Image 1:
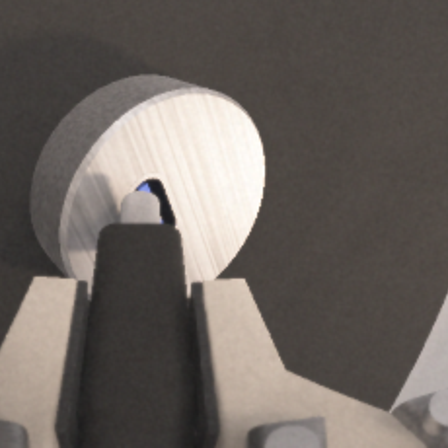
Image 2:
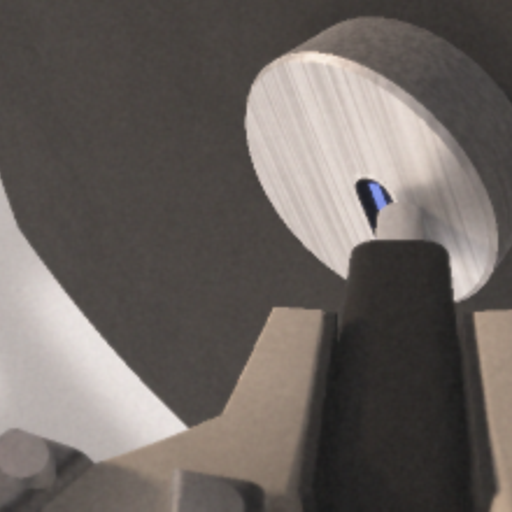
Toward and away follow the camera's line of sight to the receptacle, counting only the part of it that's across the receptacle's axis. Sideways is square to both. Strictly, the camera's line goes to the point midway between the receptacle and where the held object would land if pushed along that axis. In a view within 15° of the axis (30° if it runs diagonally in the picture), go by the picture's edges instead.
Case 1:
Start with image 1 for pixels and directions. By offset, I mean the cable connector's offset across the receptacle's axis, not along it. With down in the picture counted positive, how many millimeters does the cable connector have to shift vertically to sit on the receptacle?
-3.2 mm
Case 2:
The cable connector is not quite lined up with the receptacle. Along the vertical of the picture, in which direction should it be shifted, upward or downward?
Upward
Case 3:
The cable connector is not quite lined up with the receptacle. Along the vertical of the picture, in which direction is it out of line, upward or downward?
Downward
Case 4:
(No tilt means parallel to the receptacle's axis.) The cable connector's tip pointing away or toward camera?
away
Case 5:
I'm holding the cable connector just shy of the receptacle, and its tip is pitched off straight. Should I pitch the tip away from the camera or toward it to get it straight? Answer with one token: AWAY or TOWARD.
TOWARD
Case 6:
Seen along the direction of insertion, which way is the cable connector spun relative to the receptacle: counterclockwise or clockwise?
It's spun clockwise.
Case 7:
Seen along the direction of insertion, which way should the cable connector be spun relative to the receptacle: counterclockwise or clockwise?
It should be spun counterclockwise.
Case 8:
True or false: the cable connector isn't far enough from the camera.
True
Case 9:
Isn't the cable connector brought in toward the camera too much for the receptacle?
Yes
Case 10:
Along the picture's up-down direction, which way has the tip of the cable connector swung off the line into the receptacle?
Upward
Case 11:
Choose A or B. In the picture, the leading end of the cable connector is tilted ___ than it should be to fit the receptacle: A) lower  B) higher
B
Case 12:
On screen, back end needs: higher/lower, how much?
Higher, 30°
